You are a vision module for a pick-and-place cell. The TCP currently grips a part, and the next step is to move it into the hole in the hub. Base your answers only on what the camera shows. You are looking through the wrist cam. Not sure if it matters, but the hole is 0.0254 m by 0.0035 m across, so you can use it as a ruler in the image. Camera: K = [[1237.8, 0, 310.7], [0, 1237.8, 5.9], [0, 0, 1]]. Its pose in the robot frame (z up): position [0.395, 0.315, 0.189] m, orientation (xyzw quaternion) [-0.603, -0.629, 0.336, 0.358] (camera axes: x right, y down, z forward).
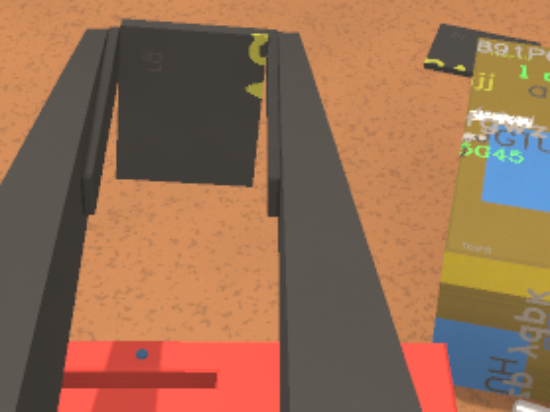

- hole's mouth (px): (139, 378)
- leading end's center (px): (184, 179)
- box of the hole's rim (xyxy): [60, 369, 216, 386]
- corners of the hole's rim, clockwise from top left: (63, 369), (216, 370), (216, 386), (60, 386)
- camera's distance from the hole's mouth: 21.6 cm
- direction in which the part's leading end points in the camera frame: [-0.11, 0.85, 0.51]
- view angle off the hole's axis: 42 degrees
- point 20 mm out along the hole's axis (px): (136, 289)
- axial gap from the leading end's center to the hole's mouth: 20.0 mm
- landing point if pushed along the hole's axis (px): (185, 264)
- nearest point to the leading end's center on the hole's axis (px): (136, 289)
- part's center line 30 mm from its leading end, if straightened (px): (183, 36)
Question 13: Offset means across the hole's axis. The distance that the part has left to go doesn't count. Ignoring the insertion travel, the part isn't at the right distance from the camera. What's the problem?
It's too far from the camera.
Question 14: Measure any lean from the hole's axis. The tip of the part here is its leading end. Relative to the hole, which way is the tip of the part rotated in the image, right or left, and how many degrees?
Left, 4 degrees
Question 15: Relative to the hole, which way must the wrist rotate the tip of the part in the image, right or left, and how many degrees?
Right, 4 degrees
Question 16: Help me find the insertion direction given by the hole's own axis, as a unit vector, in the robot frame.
[0.00, 0.00, -1.00]
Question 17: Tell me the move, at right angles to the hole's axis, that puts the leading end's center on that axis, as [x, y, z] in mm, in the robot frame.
[27.3, -4.8, 0.0]
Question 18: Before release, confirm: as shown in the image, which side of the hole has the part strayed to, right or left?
Right
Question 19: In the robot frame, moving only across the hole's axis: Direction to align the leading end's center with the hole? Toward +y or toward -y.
-y
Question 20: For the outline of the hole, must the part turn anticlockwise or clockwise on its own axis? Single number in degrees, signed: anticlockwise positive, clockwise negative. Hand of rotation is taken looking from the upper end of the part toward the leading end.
0
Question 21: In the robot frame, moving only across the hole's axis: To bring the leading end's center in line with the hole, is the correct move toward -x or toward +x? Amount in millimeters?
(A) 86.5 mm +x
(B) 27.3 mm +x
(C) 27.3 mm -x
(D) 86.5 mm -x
B
